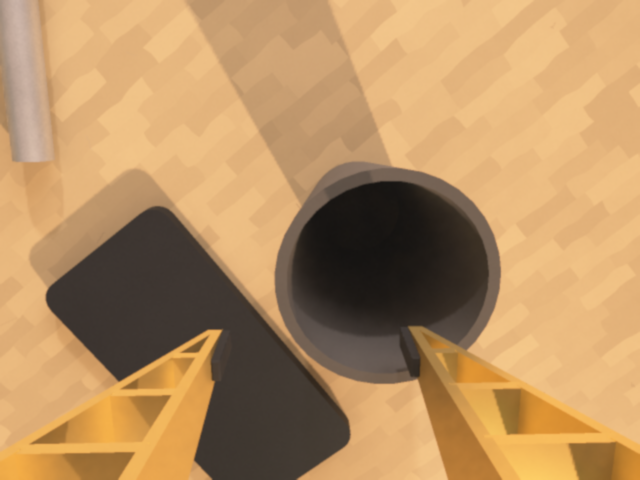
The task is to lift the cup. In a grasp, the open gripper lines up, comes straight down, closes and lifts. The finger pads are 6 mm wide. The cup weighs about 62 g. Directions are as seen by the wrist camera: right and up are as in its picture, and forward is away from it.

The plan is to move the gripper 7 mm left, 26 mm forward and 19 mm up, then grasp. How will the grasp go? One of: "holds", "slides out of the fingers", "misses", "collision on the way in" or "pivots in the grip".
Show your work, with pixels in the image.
Open fingertips: [223, 269] and [367, 266]
Their height above the table: 84 mm
Way in: clear.
The fingers overlap it by 26 mm from their tips.
Width at the pads: 4 mm
Once gripped, the pads press on it about 5° from head-on.
Weight: about 62 g
Center of mass: [368, 235], 30 mm horizontally from the middle of where it's gripped
The pads can hold that.
Answer: holds

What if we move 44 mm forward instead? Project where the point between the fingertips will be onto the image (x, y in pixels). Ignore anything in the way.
[316, 316]

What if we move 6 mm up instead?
[315, 318]
